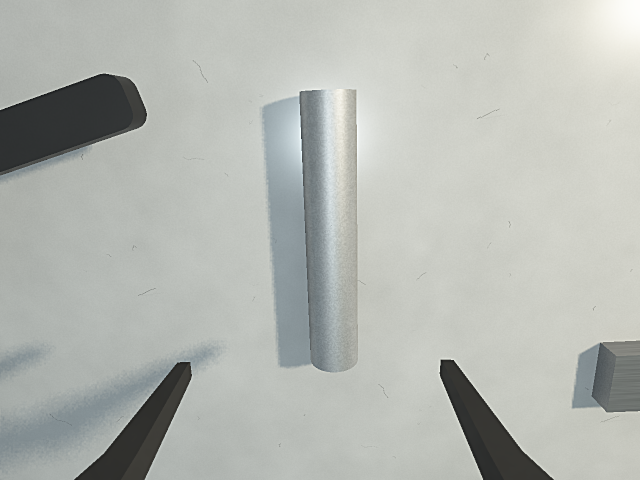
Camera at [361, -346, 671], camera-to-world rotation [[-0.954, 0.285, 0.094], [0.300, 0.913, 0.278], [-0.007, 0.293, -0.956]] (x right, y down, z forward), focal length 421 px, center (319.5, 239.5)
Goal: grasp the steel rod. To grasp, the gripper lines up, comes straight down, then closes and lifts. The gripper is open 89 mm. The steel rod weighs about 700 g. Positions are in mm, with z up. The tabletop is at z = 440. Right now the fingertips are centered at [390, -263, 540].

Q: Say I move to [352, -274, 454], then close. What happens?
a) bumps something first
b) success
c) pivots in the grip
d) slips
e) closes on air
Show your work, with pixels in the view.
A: Open fingertips: [296, 240] and [462, 238]
Their height above the table: 14 mm
Way in: clear.
The fingers overlap it by 13 mm from their tips.
Width at the pads: 27 mm
Once gripped, the pads press on it about 5° from head-on.
Weight: about 700 g
Center of mass: [331, 237], 1 mm horizontally from the middle of where it's gripped
The pads can hold that.
Answer: b
